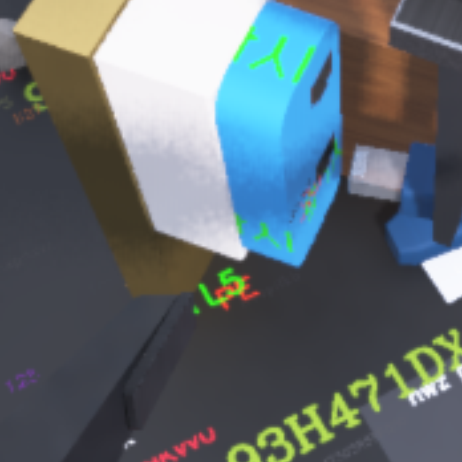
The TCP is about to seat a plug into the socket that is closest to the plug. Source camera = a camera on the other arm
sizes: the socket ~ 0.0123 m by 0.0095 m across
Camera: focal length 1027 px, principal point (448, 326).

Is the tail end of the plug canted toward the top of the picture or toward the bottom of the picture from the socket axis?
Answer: up

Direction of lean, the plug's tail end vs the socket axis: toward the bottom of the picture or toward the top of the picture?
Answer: up

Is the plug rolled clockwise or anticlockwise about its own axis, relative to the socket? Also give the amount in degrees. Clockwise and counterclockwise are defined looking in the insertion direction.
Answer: Unclear from this view: somewhere between 22° clockwise and 7° anticlockwise. A closer look or another angle would help.

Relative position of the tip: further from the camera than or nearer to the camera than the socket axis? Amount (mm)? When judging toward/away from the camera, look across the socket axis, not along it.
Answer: Unclear from this view: somewhere between 7 mm nearer and 7 mm further. I'd look again from closer, or from another side.
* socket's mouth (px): (325, 158)
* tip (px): (351, 168)
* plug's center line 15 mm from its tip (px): (405, 178)
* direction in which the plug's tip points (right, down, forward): [-0.99, -0.17, 0.00]
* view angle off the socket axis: 77°
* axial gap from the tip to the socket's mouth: 8 mm
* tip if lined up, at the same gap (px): (351, 167)
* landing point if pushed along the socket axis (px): (325, 159)
